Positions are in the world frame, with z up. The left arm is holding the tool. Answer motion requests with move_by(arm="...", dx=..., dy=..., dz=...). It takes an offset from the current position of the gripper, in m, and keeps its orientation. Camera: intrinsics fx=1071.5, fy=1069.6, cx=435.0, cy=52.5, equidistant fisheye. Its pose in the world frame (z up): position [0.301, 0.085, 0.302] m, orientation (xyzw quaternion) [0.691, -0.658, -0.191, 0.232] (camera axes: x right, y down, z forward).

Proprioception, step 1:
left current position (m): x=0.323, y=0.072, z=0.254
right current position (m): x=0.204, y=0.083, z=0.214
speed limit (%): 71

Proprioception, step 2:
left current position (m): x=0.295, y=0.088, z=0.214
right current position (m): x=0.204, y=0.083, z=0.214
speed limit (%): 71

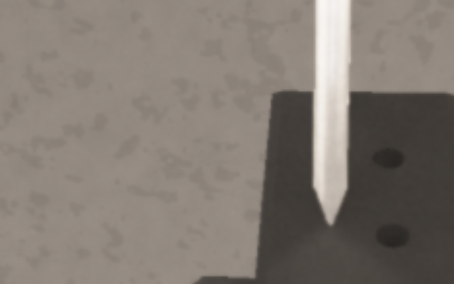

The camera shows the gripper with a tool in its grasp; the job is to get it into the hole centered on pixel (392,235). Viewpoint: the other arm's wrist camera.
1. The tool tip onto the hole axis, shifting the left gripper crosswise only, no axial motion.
move_by(arm="left", dx=0.000, dy=-0.007, dz=0.002)

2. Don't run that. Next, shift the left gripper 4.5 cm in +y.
move_by(arm="left", dx=0.000, dy=0.045, dz=0.000)

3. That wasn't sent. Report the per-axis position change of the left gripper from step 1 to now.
x=-0.028, y=0.016, z=-0.040
